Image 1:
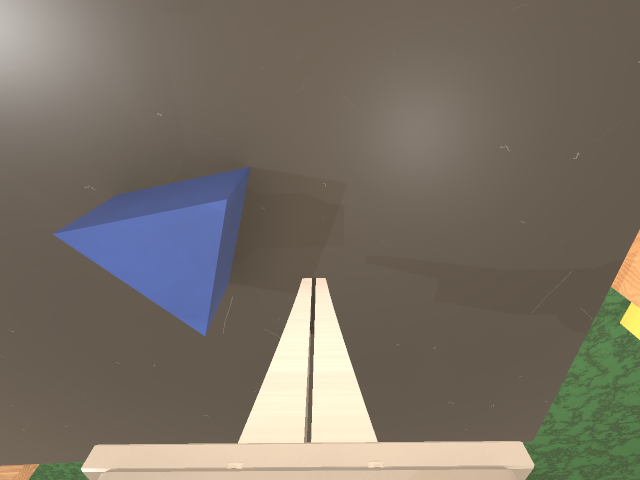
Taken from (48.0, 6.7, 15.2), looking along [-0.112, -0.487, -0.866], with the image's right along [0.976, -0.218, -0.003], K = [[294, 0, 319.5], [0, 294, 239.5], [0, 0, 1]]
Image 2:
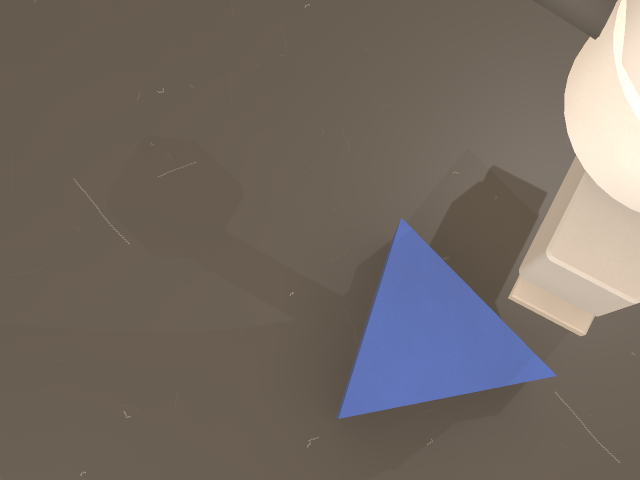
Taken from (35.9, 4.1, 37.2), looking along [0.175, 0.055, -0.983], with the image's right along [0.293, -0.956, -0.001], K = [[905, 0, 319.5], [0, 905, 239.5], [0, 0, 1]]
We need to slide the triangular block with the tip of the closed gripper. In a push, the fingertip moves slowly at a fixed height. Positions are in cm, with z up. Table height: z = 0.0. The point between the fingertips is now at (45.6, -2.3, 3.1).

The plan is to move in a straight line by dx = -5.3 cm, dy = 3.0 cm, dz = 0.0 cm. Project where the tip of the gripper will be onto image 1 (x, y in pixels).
(193, 251)

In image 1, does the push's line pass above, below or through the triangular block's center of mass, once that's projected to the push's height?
Through it

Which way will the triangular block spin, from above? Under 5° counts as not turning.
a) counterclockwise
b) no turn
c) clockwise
b

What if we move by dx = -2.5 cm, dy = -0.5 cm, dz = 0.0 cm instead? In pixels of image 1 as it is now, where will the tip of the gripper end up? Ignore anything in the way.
(271, 295)
